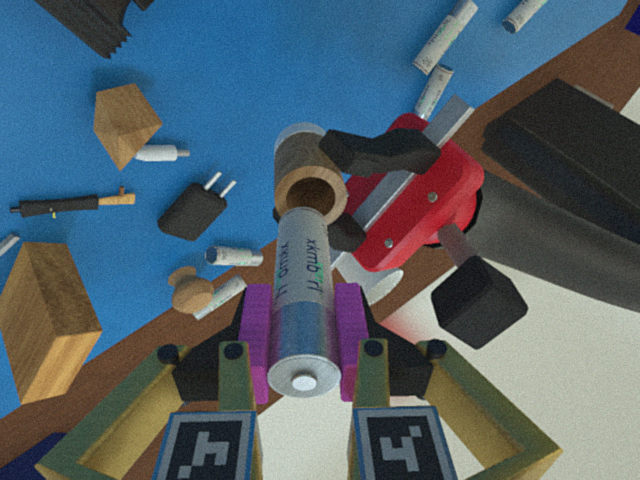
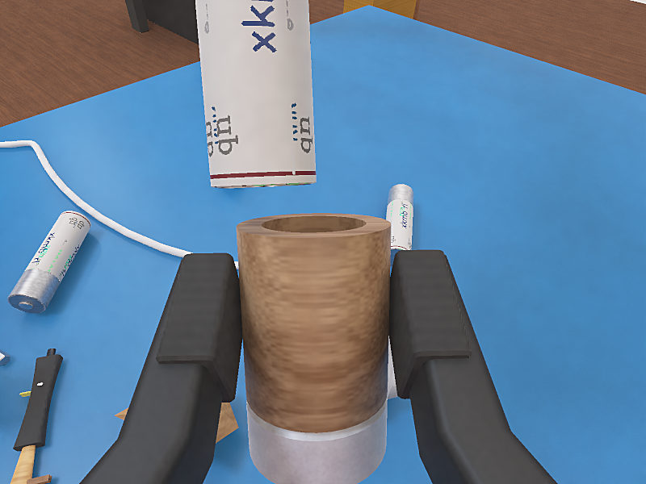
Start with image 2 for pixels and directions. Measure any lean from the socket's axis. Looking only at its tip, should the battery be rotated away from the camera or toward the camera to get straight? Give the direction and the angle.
Away from the camera, 3°
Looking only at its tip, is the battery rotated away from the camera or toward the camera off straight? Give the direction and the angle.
Toward the camera, 3°
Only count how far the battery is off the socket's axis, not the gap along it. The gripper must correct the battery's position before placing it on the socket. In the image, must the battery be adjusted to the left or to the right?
To the right
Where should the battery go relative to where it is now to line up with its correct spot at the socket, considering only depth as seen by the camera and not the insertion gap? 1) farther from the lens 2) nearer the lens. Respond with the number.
1
